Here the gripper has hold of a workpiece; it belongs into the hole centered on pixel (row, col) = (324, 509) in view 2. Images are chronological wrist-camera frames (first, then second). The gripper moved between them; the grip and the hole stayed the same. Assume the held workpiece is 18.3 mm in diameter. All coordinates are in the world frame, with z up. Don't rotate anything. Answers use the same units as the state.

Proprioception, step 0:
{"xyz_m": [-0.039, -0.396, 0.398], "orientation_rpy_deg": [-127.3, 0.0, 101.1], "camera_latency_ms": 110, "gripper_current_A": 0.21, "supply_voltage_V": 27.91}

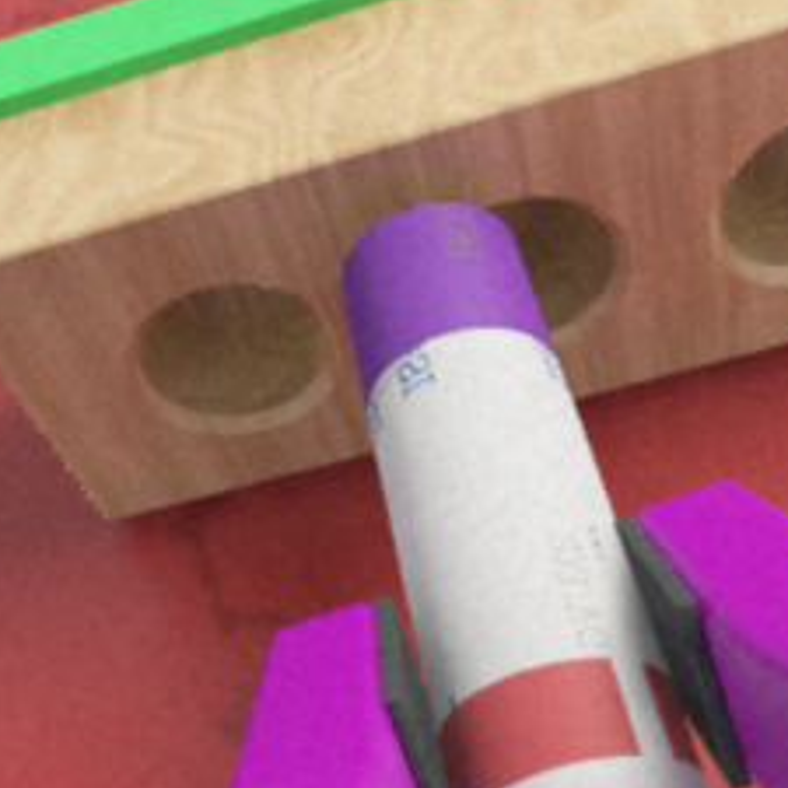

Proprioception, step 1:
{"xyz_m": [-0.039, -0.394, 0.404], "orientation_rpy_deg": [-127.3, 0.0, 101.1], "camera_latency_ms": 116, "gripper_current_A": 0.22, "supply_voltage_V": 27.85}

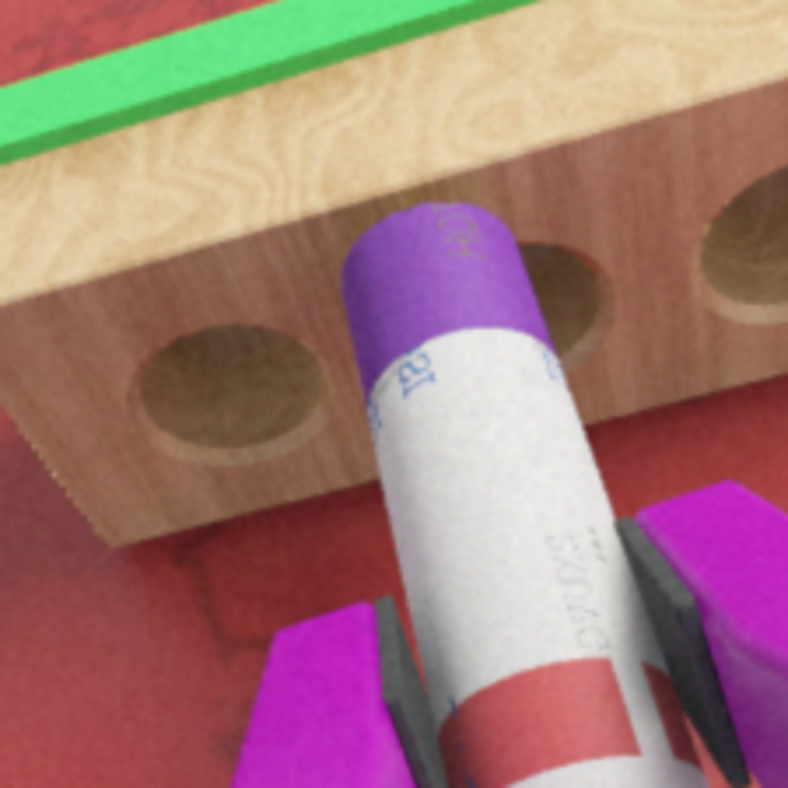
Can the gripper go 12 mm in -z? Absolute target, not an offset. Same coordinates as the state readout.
[-0.039, -0.394, 0.392]
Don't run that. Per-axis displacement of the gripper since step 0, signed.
[0.000, 0.002, 0.006]
